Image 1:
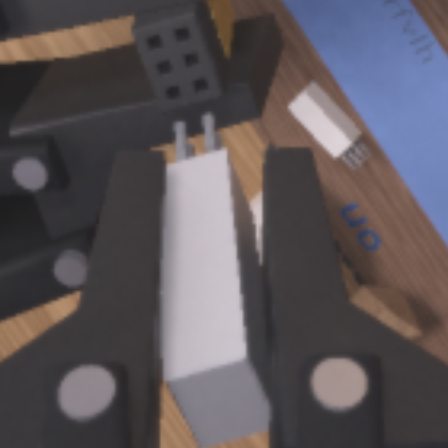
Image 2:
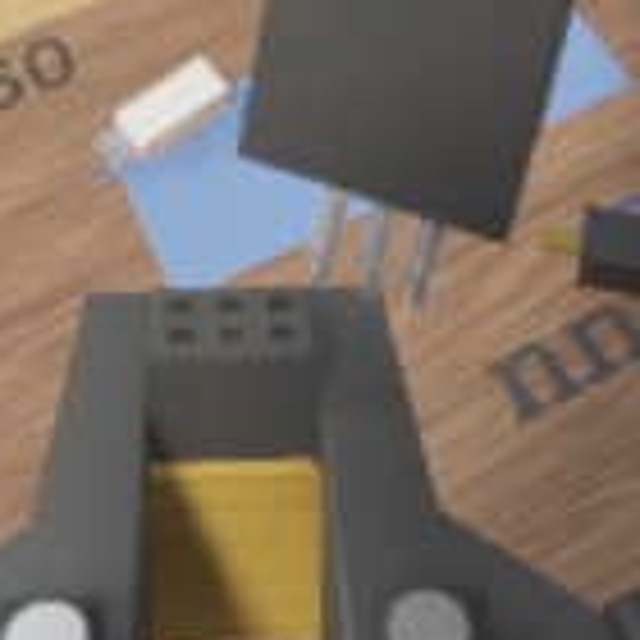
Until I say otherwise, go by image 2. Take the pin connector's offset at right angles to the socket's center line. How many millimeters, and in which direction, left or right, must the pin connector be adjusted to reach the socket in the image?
9.3 mm, left

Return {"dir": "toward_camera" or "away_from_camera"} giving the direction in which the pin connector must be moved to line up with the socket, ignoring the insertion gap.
{"dir": "toward_camera"}

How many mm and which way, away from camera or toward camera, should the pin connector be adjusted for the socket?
0.7 mm toward the camera.

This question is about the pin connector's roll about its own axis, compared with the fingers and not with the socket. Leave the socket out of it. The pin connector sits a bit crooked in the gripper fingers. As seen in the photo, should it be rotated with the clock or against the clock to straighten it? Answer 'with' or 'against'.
with

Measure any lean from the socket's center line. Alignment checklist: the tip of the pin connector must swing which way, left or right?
right

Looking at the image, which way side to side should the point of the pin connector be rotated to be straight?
Right
